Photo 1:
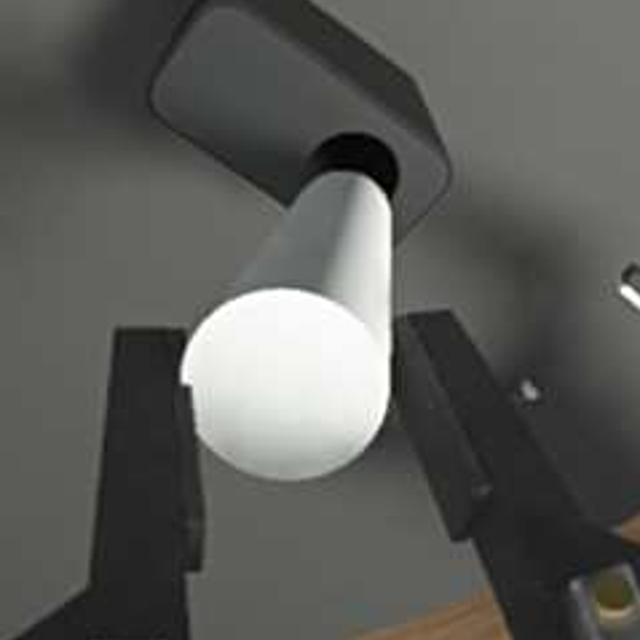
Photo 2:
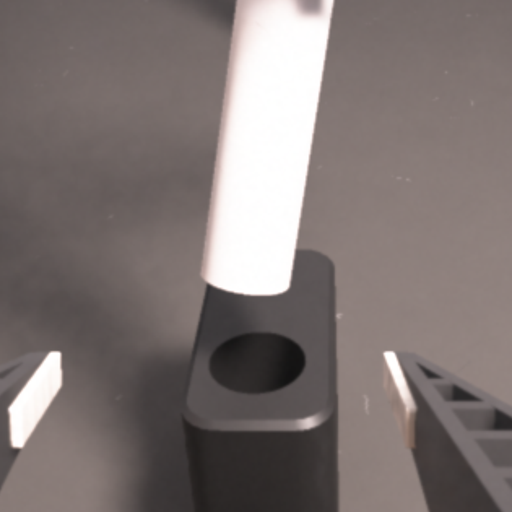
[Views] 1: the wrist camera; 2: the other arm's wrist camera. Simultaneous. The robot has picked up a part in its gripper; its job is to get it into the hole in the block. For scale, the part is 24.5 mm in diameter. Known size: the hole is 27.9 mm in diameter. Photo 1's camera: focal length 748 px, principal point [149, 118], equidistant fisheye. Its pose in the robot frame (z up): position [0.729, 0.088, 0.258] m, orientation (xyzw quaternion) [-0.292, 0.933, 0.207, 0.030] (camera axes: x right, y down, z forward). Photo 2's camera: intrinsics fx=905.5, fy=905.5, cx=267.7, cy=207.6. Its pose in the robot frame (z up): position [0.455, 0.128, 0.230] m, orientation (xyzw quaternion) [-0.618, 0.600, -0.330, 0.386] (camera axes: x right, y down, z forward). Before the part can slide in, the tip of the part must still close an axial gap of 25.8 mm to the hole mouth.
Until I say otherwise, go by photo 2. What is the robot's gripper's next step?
Swing the part's rear end 12° to the left and 15° toward the viewer, pivoting on its tip. Shift the part 1.6 mm to the right and 4.0 mm toward the viewer. Then push it straight in.
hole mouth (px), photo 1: [351, 176]
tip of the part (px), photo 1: [341, 219]
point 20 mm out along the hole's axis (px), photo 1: [356, 211]
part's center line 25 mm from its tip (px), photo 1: [334, 241]
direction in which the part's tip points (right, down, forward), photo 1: [0.31, -0.06, 0.95]
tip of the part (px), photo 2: [244, 279]
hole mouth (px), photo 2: [257, 361]
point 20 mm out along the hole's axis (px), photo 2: [252, 304]
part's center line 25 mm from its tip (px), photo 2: [257, 191]
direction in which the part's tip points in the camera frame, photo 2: [-0.14, 0.96, 0.22]
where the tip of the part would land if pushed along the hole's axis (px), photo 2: [250, 353]
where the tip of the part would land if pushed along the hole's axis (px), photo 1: [336, 175]
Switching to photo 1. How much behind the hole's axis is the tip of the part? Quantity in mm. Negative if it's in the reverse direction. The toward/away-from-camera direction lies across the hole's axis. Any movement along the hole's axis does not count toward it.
-1.2
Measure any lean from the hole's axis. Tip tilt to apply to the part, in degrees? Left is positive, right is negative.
+4°
